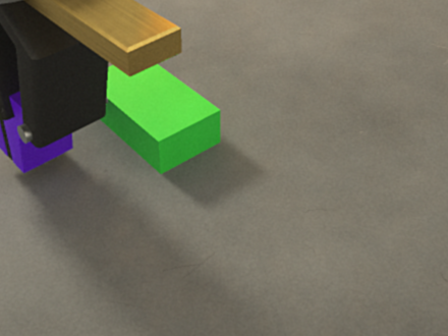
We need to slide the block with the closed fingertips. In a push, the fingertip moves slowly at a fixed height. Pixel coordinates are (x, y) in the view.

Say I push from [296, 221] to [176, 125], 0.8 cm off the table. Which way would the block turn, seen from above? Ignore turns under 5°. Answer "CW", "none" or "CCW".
none
